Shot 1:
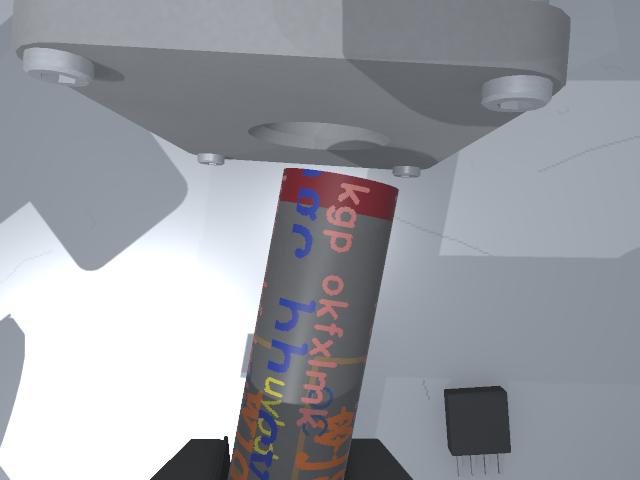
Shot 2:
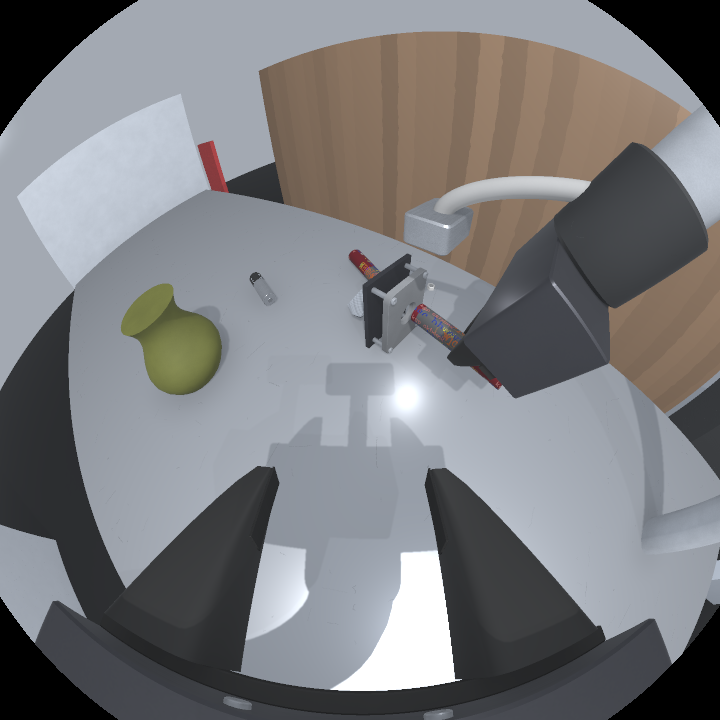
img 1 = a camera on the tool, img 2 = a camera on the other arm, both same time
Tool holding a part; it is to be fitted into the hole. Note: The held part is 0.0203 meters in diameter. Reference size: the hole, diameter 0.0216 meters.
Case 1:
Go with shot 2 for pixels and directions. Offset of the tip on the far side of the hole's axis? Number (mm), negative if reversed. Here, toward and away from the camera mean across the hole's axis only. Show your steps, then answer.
Shot 2: tip at (417, 312), hole at (408, 313)
Shot 1: tip at (340, 180), hole at (318, 137)
Let g be the gap along the axis, d the offset away from shot 2's camera, and s the offset downward in shot 2
s ≈ -5.5 mm
In shot 2 it looks 7.4 mm out along the axis: 0.93 g + 0.36 d = 7.4
In shot 1 it looks 4.4 mm across the axis (right is positive): 0.68 d - 0.74 s = 4.4
Solving: g = 7.8 mm, d = 0.5 mm
=> +0.5
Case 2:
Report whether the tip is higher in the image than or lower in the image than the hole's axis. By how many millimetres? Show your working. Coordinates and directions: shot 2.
Tip at (417, 312), hole at (408, 313)
Gap along the axis ≈ 7.7 mm
Pushed straight in, it lands at (411, 308)
Its miss has a component of 5.5 px up in the image
Scale that way ≈ 1.0 px/mm
Offset = 5.5 / 1.0 = 5.5 mm
=> 5.5 mm higher
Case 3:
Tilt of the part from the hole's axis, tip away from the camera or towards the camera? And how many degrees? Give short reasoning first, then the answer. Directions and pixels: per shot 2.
If it were straight, the part would be seen about 71° from end-on
It's seen about 67° from end-on
Its rear end leans 71 - 67 = 4° towards the camera, so its tip points away from the camera
=> 4 degrees away
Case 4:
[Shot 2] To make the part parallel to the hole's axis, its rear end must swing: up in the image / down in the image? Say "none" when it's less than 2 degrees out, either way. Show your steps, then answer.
Tip at (417, 312)
30 mm back along its center line: (441, 330)
If it were straight, that would be at (443, 327)
The difference has a component of 2.9 px down in the image
At about 1.05 px/mm, that's 2.9 / 1.05 = 2.8 mm
Its rear end leans asin(2.8 / 30) = 5° that way, so its tip points up in the image
=> Up
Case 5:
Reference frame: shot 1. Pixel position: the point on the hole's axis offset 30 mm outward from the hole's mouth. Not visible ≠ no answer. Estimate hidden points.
(307, 302)
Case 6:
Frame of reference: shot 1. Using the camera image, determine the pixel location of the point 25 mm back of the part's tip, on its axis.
(314, 319)
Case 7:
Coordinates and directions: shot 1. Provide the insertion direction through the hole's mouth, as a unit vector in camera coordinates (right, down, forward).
[0.07, -1.00, -0.02]
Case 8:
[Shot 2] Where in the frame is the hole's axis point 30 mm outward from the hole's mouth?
(433, 328)
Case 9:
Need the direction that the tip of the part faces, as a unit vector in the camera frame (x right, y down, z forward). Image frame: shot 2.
[-0.66, -0.62, 0.42]
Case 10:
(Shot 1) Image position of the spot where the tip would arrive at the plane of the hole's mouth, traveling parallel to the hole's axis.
(344, 136)
